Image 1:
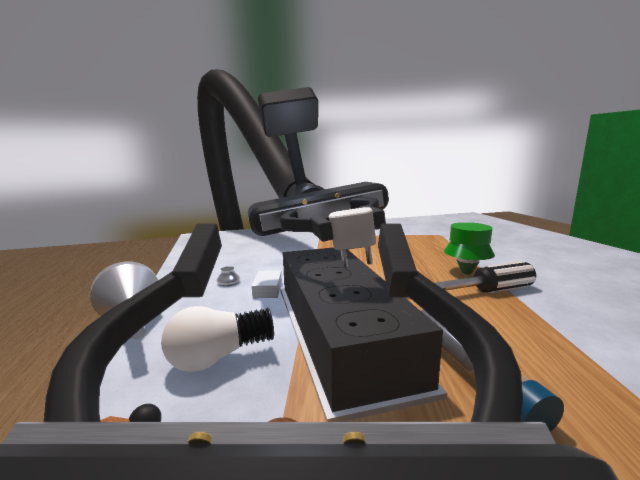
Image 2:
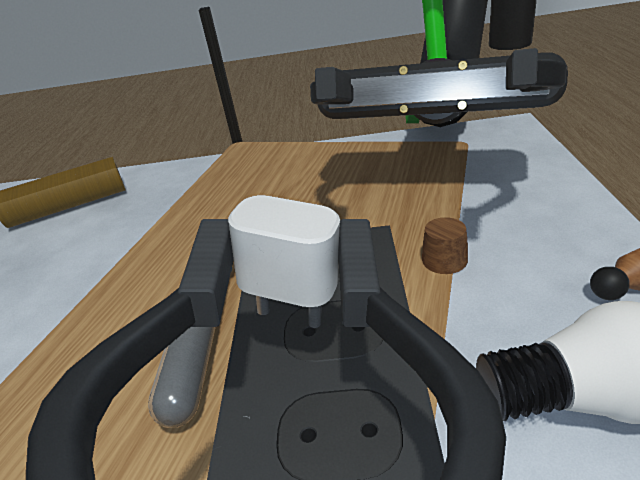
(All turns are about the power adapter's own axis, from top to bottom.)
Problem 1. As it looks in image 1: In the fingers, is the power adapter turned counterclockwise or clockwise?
clockwise
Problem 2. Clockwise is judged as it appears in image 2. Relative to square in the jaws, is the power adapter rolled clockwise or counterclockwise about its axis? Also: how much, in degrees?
18° clockwise
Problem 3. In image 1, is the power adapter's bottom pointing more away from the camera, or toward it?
away
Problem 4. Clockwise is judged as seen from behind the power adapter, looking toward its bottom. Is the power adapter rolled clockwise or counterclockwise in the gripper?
clockwise
